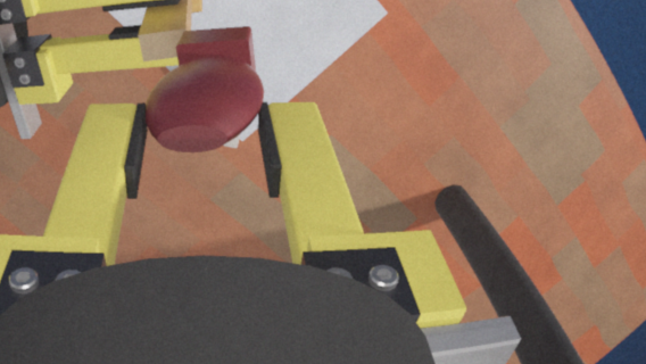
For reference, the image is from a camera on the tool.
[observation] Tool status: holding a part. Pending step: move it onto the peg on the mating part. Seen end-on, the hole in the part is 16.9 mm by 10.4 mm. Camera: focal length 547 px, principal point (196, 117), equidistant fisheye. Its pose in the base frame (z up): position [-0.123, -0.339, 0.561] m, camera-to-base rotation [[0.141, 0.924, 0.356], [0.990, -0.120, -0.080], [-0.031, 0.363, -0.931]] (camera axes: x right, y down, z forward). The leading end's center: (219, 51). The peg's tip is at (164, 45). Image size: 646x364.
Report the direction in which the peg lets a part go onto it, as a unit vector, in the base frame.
[-0.14, -0.01, -0.99]
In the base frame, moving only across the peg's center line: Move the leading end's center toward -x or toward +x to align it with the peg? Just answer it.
-x
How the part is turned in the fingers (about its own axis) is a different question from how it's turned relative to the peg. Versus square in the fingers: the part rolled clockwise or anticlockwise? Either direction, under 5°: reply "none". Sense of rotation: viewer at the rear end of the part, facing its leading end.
anticlockwise
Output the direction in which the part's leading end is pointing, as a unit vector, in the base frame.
[-0.13, 0.15, -0.98]
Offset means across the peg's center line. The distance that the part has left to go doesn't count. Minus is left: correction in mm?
-18.9 mm
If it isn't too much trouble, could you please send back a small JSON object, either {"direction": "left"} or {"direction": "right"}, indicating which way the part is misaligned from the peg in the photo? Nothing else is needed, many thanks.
{"direction": "right"}
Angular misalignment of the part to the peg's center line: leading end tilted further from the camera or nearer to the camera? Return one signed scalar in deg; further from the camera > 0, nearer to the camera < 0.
-1
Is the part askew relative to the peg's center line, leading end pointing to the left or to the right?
right
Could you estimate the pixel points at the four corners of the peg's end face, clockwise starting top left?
(138, 35), (185, 28), (190, 55), (143, 61)
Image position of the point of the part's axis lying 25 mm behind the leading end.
(209, 83)
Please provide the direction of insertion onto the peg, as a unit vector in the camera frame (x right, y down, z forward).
[0.01, -0.49, 0.87]
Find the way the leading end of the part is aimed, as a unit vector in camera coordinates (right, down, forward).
[0.16, -0.49, 0.86]
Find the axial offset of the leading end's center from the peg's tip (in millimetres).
2.0
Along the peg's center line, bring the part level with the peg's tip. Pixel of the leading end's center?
(219, 49)
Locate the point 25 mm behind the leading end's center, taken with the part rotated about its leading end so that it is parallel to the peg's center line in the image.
(222, 83)
